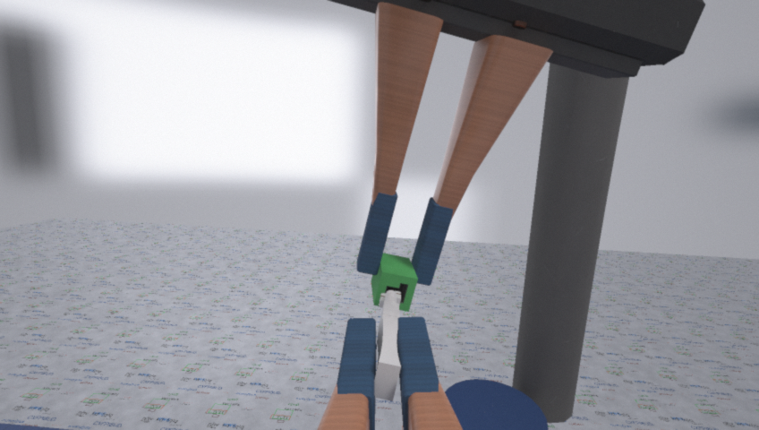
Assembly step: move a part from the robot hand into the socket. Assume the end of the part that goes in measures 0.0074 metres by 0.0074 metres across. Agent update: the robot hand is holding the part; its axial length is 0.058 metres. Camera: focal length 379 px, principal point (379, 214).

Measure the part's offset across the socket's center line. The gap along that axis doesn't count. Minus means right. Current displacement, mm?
2.8 mm

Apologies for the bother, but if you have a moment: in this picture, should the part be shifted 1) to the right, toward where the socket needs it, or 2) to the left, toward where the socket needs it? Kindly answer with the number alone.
1

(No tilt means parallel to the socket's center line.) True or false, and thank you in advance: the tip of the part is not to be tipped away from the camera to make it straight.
True

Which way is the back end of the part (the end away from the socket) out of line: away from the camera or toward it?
Toward it

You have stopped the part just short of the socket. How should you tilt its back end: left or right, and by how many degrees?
Right, 5°

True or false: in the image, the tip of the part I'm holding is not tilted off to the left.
True
